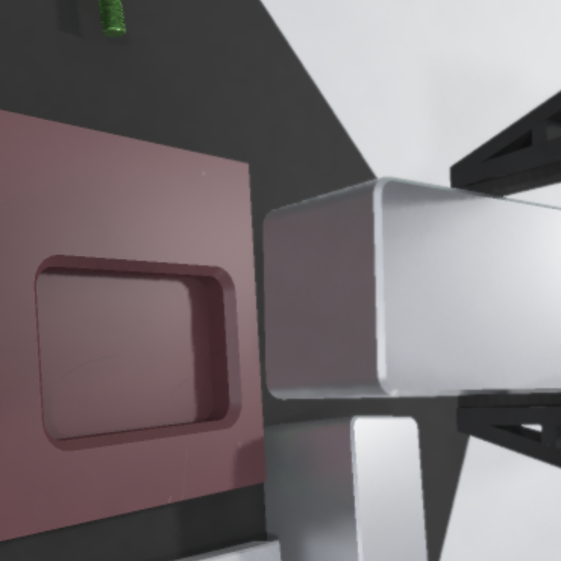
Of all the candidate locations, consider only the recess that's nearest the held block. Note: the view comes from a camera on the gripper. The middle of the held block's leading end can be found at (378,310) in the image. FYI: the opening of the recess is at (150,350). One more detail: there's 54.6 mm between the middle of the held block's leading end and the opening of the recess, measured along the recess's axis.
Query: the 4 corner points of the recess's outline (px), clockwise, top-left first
(42,264), (229,275), (237,418), (52,442)

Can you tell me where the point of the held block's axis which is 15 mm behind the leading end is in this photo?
(438,302)

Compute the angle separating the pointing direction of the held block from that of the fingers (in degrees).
0 degrees

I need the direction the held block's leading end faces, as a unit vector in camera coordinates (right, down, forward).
[-0.64, 0.05, 0.76]

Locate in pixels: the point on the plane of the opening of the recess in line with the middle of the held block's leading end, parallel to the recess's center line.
(157,329)

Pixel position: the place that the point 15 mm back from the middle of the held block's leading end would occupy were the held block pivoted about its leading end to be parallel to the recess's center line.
(454,303)

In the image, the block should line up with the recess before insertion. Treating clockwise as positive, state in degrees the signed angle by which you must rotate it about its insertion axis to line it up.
-3°

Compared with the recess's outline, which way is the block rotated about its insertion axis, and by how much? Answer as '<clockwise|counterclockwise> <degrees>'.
clockwise 3

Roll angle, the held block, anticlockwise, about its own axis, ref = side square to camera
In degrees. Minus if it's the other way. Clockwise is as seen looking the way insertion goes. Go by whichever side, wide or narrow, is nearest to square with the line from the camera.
-8

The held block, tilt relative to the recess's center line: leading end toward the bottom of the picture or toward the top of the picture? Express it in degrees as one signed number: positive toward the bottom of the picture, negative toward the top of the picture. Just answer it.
2

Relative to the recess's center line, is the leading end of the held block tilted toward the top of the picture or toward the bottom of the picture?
down

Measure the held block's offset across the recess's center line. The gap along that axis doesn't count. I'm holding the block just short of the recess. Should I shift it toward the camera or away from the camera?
I should shift it toward the camera.

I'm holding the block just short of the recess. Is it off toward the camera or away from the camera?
It's off away from the camera.

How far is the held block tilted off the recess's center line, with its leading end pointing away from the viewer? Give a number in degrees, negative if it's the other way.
17

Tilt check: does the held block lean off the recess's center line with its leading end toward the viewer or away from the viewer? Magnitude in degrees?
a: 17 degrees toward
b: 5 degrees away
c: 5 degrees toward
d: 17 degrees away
d
